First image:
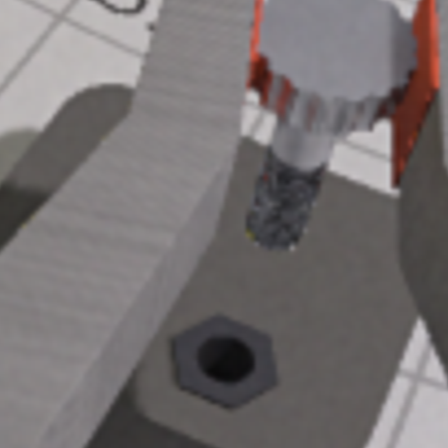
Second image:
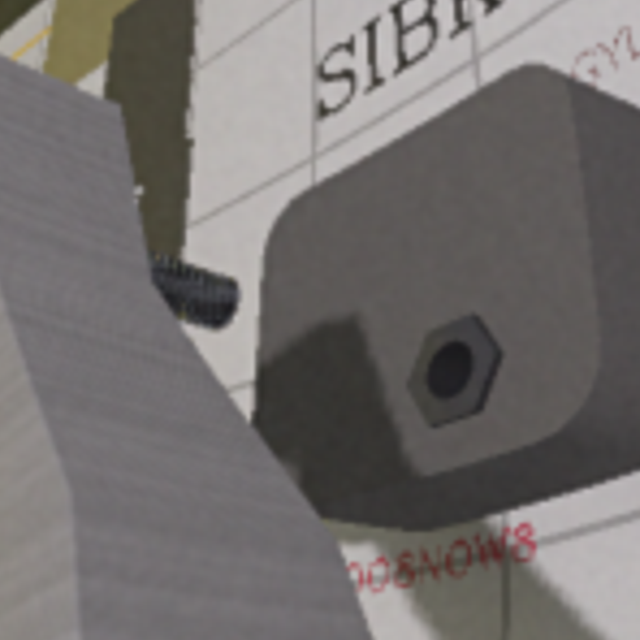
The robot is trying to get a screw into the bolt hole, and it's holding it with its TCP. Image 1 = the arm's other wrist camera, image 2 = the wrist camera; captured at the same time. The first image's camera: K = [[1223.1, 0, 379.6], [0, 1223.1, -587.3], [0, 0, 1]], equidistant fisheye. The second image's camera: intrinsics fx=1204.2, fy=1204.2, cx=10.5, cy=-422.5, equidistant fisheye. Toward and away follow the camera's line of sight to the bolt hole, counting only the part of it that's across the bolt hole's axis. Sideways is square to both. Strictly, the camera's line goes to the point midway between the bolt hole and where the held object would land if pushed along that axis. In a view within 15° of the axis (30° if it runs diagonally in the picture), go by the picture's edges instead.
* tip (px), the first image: x=273, y=229
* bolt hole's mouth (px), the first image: x=225, y=359
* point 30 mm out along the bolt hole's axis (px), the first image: x=254, y=273
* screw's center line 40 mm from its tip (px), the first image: x=332, y=48
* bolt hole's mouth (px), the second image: x=449, y=370
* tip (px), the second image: x=223, y=304
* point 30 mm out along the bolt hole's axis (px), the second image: x=294, y=330
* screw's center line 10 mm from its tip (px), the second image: x=160, y=284
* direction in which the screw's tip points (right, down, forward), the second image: [0.85, 0.49, 0.16]
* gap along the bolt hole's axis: 42.4 mm
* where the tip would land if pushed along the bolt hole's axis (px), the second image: x=452, y=366
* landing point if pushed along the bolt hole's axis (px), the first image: x=229, y=358
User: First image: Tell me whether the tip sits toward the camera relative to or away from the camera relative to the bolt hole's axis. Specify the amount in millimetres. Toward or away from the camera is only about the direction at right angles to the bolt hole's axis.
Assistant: away, 0.3 mm
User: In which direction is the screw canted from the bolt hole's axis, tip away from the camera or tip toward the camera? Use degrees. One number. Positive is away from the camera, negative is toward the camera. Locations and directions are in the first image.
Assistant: 0
